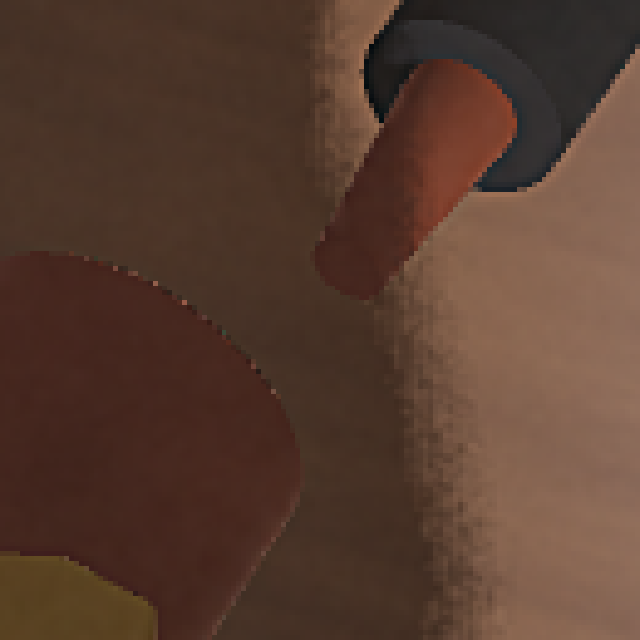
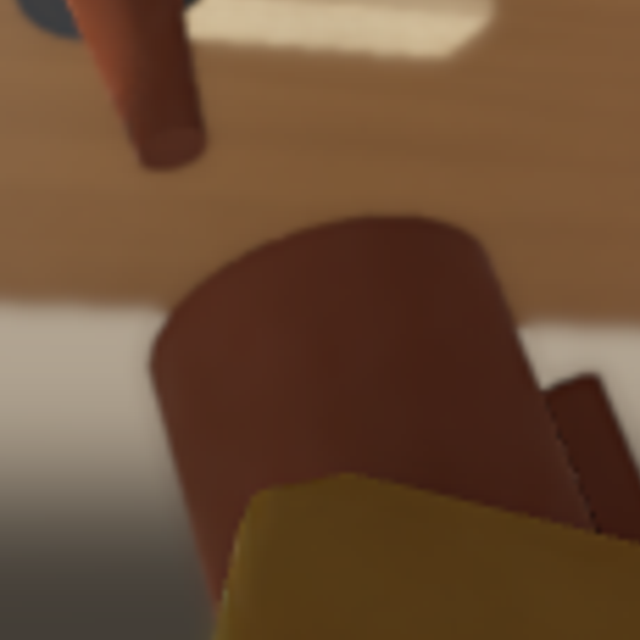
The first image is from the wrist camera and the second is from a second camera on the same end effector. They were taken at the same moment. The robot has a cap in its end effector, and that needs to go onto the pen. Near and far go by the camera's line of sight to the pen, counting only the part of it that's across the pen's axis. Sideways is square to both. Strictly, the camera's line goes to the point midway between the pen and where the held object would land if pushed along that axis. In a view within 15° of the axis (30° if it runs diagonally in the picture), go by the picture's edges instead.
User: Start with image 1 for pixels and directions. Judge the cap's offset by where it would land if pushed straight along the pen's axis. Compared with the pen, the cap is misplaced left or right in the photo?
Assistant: Left

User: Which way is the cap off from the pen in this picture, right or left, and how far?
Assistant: Left, 3.9 mm
